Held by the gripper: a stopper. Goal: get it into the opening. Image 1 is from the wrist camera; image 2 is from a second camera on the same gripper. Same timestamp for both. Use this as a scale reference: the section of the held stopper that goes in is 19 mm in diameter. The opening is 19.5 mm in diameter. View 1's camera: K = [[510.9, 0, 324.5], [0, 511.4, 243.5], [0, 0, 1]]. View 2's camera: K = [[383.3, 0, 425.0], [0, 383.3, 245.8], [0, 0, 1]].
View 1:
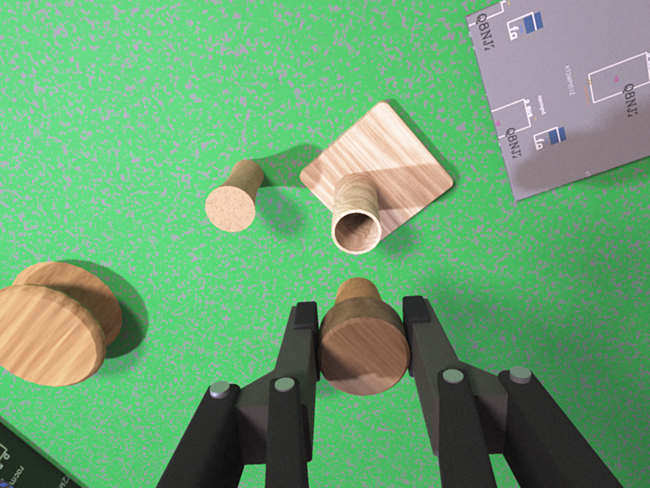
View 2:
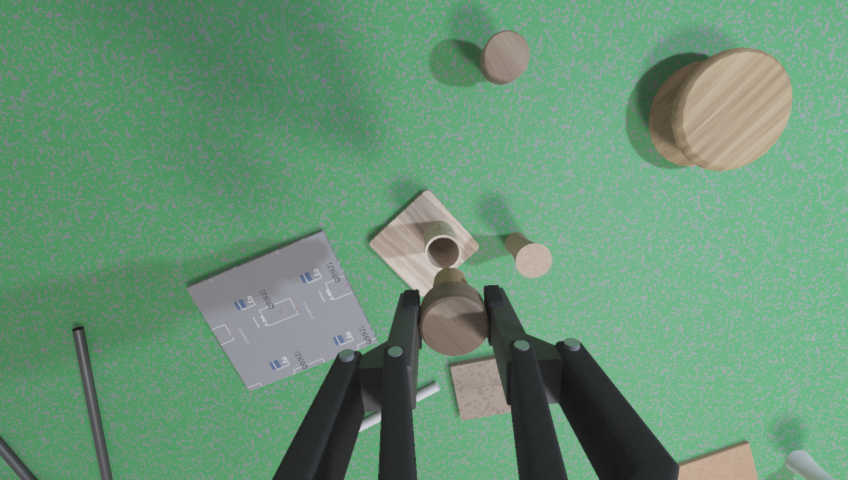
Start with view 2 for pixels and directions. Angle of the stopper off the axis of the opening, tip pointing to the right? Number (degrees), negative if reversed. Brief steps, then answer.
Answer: Tip at x=449, y=281
30 mm back along its center line: x=453, y=315
If it were straight, that would be at x=455, y=307
The difference has a component of 4.0 px to the left
At about 2.5 px/mm, that's 4.0 / 2.5 = 1.6 mm
Its tail end leans asin(1.6 / 30) = 3° that way, so its tip points to the right
So: 3
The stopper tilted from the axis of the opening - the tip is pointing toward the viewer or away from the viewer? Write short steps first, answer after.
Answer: Tip at x=449, y=281
30 mm back along its center line: x=453, y=315
If it were straight, that would be at x=455, y=307
The difference has a component of 7.4 px away from the viewer
At about 2.3 px/mm, that's 7.4 / 2.3 = 3.2 mm
Its tail end leans asin(3.2 / 30) = 6° that way, so its tip points toward the viewer
So: Toward
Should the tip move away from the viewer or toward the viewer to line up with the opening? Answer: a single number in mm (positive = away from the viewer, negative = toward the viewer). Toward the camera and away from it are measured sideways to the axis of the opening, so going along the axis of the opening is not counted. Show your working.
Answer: View 2: tip at x=449, y=281, opening at x=443, y=252
View 1: tip at x=357, y=296, opening at x=356, y=232
Let g be the gap along the axis, d the offset away from view 2's camera, and s the offset to the right in view 2
s ≈ 0.1 mm
In view 2 it looks 14.0 mm out along the axis: 0.28 g + 0.96 d = 14.0
In view 1 it looks 22.8 mm out along the axis: 0.45 g - 0.88 d + 0.15 s = 22.8
Solving: g = 50.4 mm, d = -0.1 mm
So: 0.1
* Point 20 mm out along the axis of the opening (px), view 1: x=356, y=254
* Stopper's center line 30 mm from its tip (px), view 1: x=362, y=341
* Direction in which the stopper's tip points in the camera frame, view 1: [0.01, -0.36, 0.93]
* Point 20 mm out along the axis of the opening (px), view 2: x=445, y=262
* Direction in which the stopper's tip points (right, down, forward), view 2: [0.01, -0.36, 0.93]
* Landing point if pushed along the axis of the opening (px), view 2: x=443, y=252
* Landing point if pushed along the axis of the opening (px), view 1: x=356, y=232
